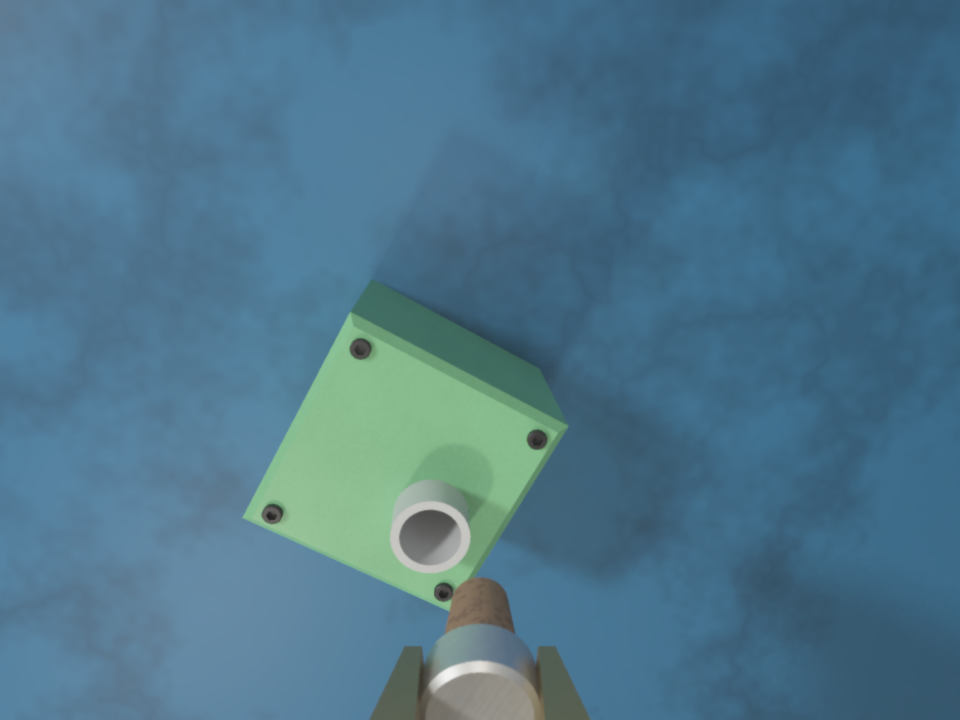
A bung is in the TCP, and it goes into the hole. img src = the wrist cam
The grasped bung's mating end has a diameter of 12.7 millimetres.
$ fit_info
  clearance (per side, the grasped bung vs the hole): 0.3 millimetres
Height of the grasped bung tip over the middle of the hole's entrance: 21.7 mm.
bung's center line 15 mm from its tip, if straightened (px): (485, 657)
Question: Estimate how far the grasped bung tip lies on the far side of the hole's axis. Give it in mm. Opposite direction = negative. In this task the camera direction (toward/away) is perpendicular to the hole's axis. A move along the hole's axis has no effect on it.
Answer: 1
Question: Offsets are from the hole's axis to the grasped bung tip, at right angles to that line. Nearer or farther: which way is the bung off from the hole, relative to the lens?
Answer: Farther
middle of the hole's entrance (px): (430, 537)
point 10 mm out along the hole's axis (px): (429, 563)
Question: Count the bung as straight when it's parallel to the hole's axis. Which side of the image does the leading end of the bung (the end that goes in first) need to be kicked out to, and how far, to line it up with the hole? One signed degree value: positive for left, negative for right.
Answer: 3°
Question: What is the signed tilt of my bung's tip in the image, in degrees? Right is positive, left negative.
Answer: 3°
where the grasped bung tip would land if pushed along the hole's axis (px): (474, 541)
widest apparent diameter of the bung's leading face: 56 px
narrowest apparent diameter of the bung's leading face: 49 px
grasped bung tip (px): (480, 602)
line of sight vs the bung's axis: 35°
